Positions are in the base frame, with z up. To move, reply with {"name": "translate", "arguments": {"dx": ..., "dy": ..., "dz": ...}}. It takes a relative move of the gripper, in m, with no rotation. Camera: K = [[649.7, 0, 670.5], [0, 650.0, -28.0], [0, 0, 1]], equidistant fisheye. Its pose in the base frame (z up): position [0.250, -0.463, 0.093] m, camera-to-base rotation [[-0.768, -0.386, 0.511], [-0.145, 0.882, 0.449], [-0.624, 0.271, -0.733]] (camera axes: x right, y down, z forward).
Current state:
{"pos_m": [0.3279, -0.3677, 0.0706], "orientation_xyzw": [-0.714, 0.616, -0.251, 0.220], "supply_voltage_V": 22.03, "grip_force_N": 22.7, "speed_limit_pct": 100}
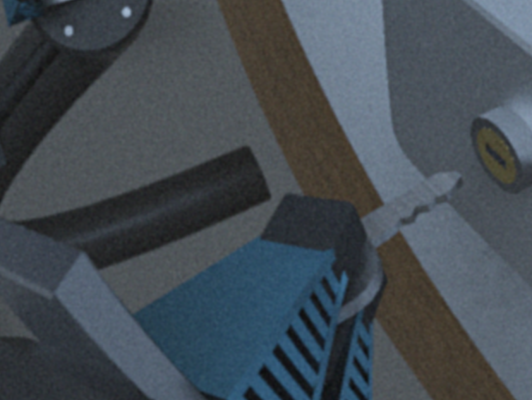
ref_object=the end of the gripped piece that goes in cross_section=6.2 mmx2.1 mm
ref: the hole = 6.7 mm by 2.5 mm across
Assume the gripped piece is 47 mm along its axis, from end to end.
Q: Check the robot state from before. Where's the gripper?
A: [0.3279, -0.3677, 0.0706]
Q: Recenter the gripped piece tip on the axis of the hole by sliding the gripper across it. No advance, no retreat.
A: {"name": "translate", "arguments": {"dx": 0.0001, "dy": -0.0002, "dz": 0.0000}}
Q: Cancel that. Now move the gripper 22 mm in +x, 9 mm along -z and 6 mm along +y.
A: {"name": "translate", "arguments": {"dx": 0.0220, "dy": 0.0060, "dz": -0.0090}}
